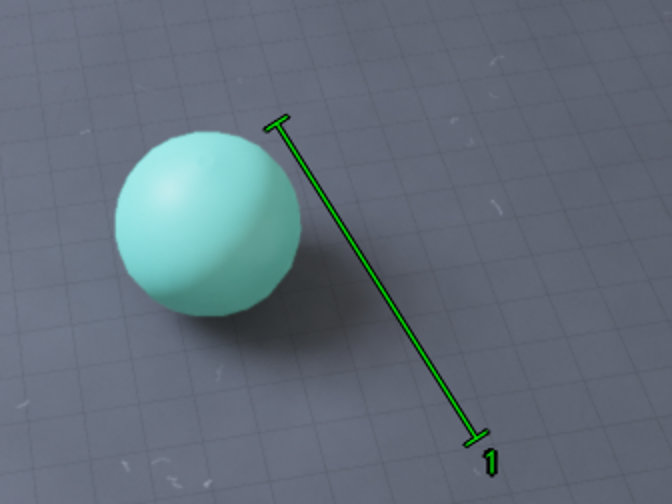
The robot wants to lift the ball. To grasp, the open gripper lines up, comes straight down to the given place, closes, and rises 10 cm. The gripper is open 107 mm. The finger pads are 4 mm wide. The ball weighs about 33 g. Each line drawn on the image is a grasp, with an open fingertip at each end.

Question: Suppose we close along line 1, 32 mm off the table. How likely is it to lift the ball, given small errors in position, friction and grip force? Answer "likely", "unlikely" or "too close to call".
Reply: unlikely
